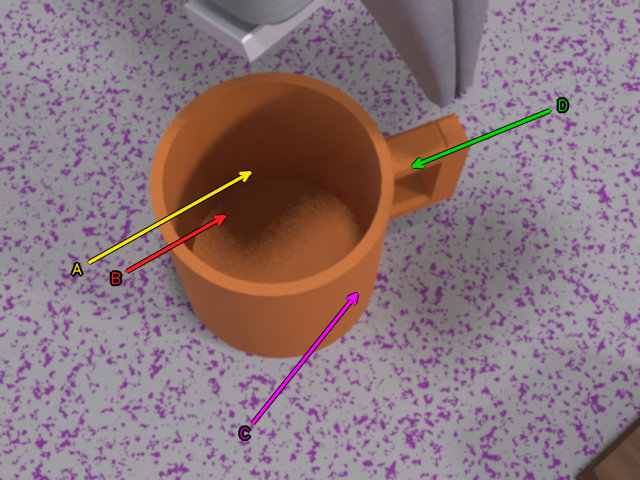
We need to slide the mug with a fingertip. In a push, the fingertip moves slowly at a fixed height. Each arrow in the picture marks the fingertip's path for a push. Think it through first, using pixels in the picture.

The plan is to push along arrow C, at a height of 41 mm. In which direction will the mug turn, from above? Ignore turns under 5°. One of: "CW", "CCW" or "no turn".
Center of mass: [294, 225]
Path: [253, 422] to [356, 294]
Looking along the push, its line passes 32 mm right of the center of mass.
Pushing on the right turns it counterclockwise.
Answer: CCW
